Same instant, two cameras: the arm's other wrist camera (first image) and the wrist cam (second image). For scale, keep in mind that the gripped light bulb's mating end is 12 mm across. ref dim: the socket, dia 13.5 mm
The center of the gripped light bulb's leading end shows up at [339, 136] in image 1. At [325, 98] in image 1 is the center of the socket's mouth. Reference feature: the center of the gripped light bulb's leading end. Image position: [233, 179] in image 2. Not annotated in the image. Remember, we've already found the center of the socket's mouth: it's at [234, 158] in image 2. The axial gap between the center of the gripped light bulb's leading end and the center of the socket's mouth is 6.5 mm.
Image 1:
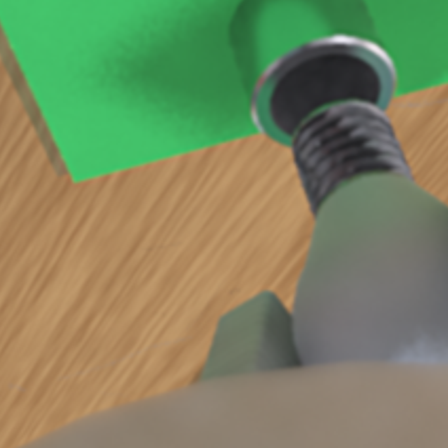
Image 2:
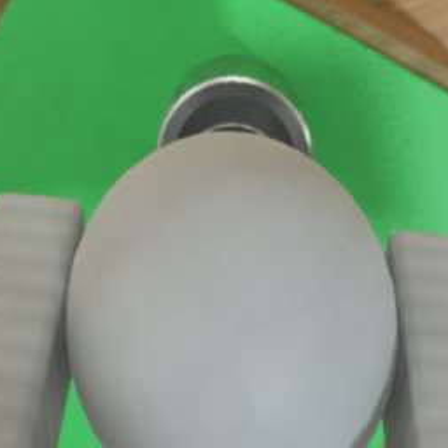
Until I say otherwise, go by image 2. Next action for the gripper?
It's lined up and straight, so push it straight in.
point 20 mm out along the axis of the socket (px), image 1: [373, 224]
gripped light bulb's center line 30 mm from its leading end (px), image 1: [421, 346]
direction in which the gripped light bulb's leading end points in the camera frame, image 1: [-0.29, -0.77, 0.57]
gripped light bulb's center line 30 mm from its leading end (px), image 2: [228, 336]
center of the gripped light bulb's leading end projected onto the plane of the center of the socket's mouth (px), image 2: [234, 159]
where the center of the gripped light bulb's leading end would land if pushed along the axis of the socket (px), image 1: [325, 98]
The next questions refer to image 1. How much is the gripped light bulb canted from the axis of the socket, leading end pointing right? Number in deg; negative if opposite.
-0.2
